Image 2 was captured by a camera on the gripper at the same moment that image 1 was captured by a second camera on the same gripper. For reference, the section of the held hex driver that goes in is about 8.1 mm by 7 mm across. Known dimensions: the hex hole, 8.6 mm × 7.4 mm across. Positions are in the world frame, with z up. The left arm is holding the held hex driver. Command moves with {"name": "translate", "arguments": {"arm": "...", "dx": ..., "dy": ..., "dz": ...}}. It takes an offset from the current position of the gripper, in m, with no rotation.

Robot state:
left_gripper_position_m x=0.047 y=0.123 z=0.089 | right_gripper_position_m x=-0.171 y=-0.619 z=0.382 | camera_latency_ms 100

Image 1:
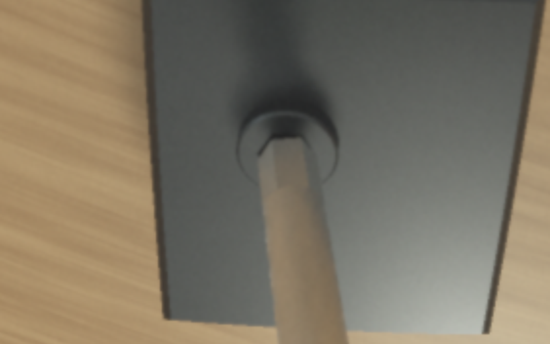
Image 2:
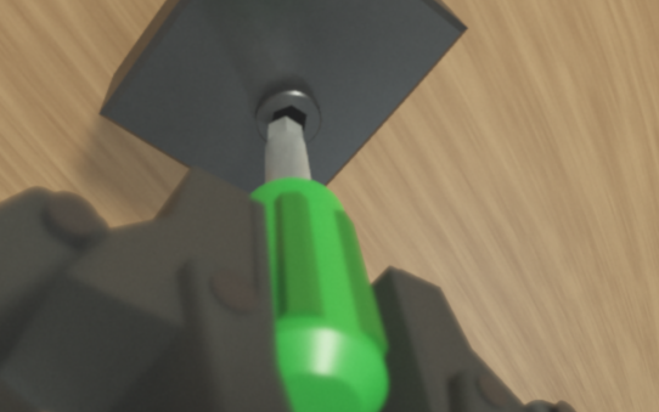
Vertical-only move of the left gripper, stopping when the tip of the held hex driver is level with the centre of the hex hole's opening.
{"name": "translate", "arguments": {"arm": "left", "dx": 0.000, "dy": 0.000, "dz": -0.003}}

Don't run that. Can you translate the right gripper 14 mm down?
{"name": "translate", "arguments": {"arm": "right", "dx": 0.000, "dy": 0.000, "dz": -0.014}}
